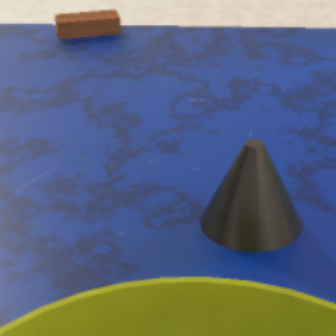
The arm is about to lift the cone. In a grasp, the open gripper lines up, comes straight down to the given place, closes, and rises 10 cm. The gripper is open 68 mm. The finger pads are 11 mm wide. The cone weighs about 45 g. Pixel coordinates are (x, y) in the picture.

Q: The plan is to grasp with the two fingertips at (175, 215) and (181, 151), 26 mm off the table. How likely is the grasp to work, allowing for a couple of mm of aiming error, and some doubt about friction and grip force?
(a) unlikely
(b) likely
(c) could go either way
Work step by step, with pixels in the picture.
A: Way in: clear.
Between the pads: nothing. They close 19 mm to the side of it.
Answer: a
